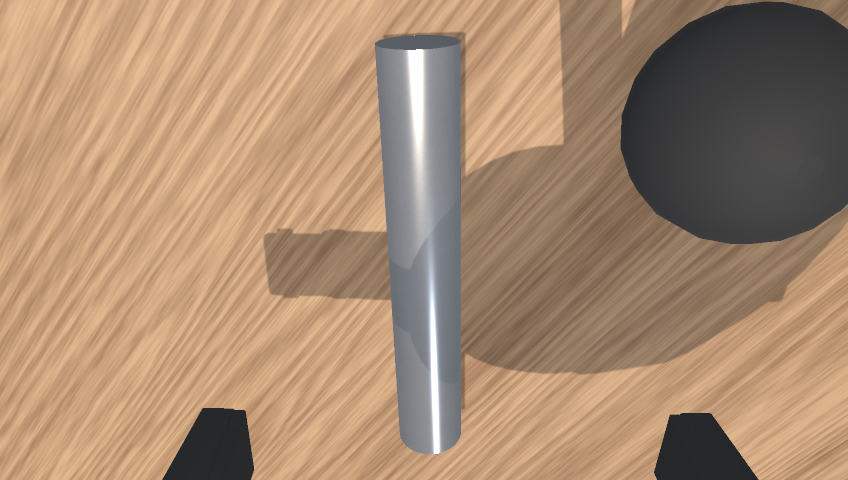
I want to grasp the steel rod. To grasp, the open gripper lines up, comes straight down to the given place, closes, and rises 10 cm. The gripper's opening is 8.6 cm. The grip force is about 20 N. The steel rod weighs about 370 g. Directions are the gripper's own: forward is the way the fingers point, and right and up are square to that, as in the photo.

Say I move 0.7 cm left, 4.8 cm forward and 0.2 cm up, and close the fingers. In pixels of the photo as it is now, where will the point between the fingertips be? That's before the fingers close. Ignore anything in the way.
(420, 305)

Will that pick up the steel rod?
No
